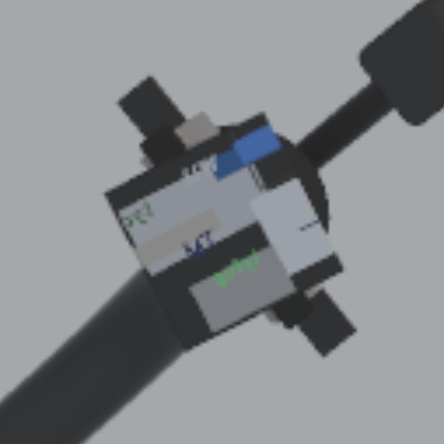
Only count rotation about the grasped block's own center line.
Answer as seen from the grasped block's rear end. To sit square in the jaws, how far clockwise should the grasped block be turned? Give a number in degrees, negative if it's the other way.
+12
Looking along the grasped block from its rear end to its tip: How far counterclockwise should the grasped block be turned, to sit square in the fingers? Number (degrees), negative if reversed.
-12
